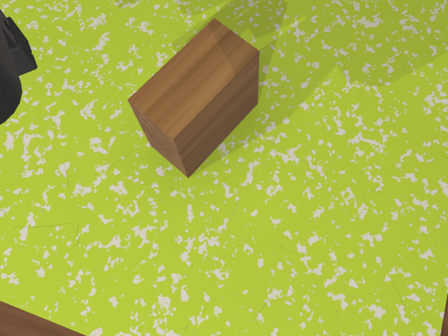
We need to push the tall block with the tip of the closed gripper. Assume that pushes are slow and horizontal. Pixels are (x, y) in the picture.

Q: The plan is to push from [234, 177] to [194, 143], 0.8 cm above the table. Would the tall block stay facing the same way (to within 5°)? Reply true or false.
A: false
